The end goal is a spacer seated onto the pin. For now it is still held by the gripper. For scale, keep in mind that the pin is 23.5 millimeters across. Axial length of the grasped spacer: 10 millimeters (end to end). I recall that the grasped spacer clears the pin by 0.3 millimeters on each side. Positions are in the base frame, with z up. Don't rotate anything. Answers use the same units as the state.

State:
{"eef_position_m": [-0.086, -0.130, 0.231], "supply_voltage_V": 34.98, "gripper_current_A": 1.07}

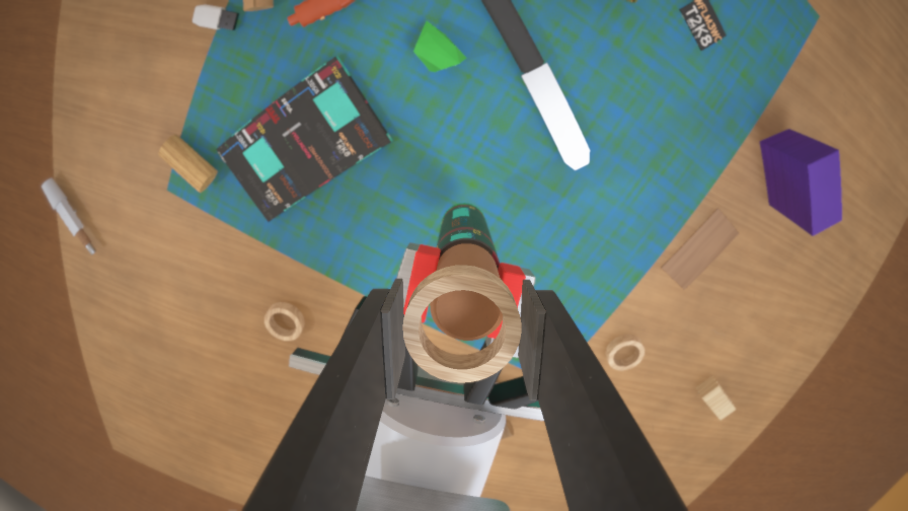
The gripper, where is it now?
[-0.086, -0.130, 0.231]

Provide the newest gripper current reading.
1.07 A
